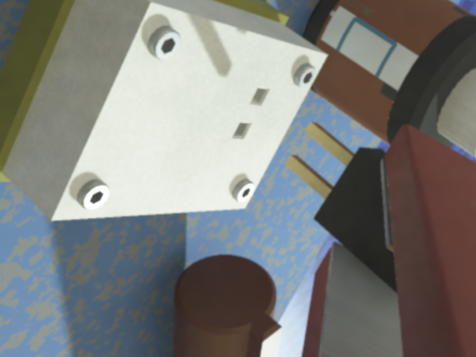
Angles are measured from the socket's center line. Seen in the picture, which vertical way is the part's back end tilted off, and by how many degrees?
Down, 3°
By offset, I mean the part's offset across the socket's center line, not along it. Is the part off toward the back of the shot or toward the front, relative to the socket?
Toward the back
